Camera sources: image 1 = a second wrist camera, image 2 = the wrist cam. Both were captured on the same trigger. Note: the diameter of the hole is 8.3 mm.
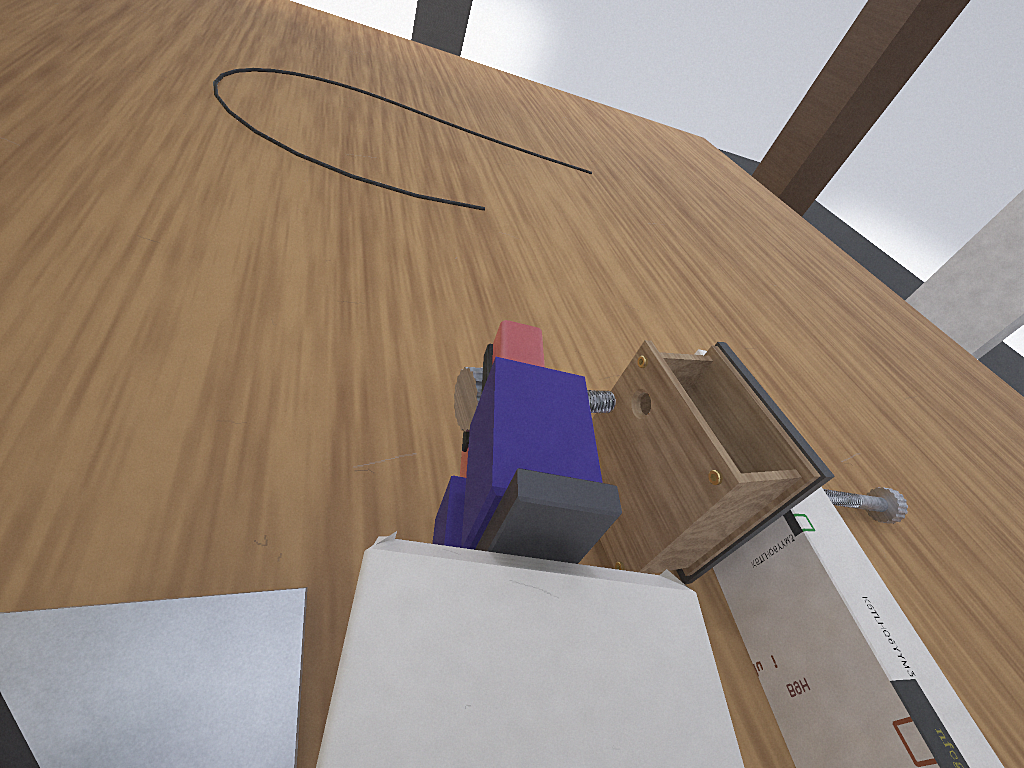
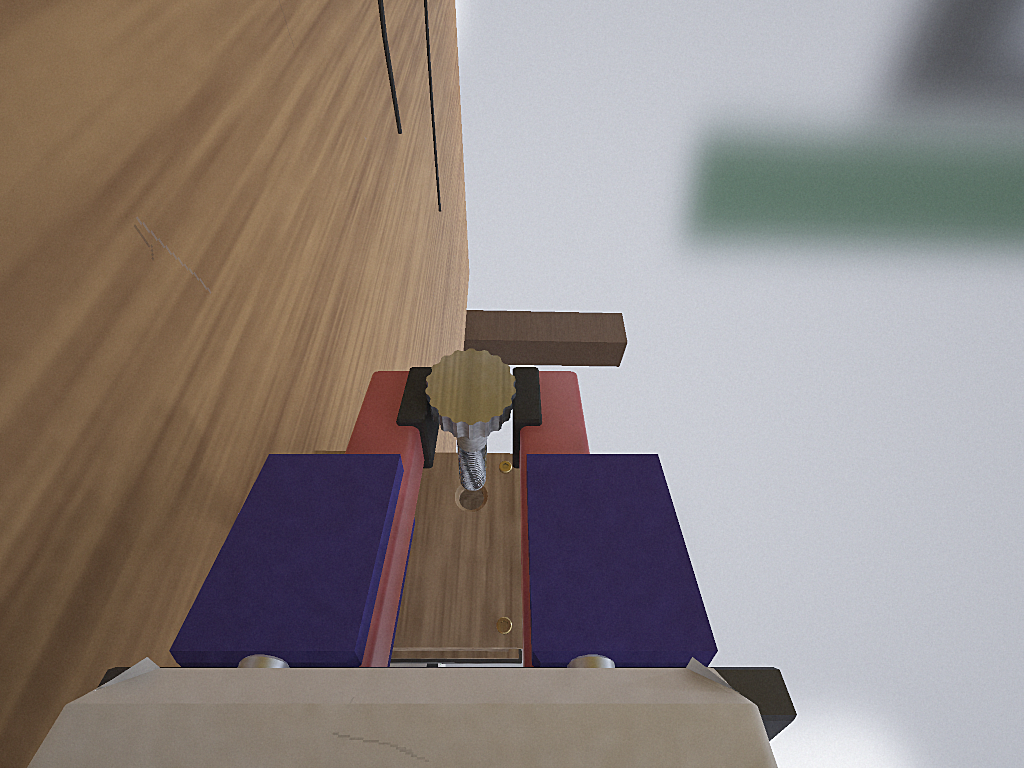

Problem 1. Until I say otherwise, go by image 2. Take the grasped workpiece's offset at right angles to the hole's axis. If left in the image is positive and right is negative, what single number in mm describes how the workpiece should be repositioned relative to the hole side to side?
+1 mm

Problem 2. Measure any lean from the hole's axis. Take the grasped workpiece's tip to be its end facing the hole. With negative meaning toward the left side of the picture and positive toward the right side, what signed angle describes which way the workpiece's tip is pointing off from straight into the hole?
-2°

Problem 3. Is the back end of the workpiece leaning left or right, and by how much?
Right, 2°

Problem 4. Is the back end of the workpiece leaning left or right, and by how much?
Right, 2°
